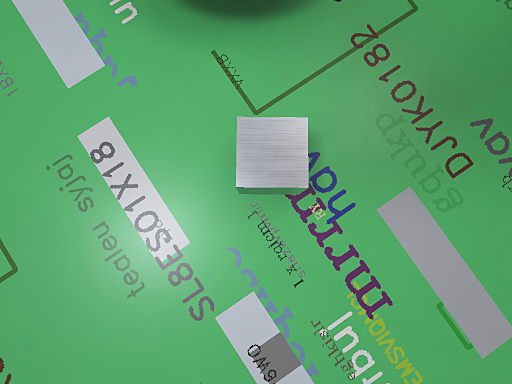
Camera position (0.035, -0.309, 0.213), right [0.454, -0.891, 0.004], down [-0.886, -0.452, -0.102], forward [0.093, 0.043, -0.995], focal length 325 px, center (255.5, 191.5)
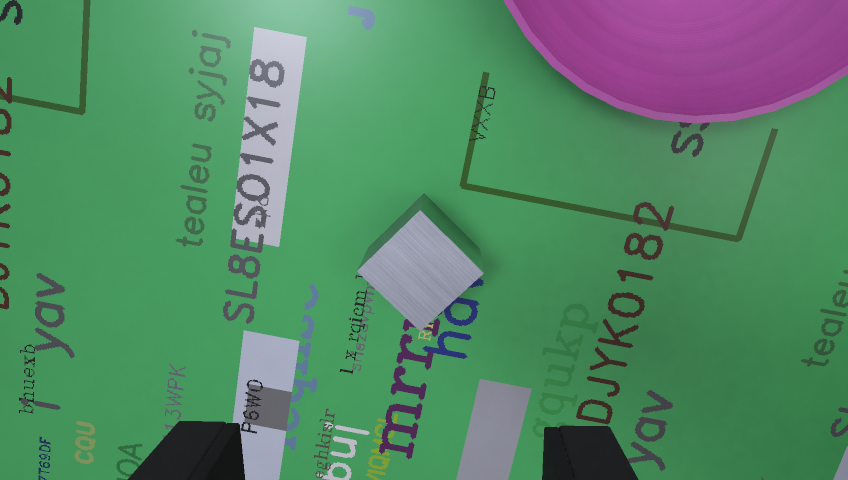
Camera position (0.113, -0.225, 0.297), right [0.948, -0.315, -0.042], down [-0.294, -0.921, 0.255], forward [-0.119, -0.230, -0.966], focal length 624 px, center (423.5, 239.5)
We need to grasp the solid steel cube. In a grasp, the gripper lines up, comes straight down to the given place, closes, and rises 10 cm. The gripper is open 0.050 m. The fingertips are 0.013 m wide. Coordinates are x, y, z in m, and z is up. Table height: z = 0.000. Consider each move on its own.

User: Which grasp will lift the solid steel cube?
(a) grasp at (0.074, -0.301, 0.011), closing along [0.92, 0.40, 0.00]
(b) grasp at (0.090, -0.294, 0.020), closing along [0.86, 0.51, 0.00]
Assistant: (a)

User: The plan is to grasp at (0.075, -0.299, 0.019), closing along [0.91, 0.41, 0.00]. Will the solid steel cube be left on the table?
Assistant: No.

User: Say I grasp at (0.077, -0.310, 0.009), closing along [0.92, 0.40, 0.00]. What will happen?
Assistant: It's held firmly, and lifts cleanly.

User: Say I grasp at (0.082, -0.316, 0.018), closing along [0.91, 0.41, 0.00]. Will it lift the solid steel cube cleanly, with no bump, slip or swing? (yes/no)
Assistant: yes

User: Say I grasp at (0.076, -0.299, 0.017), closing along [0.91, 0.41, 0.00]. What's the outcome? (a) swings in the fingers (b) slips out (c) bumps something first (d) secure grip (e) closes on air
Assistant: d

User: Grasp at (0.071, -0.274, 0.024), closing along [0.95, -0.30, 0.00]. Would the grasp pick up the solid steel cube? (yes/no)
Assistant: no

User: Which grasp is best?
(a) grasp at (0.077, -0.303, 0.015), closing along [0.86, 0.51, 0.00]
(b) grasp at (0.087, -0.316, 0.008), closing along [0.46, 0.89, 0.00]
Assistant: (a)
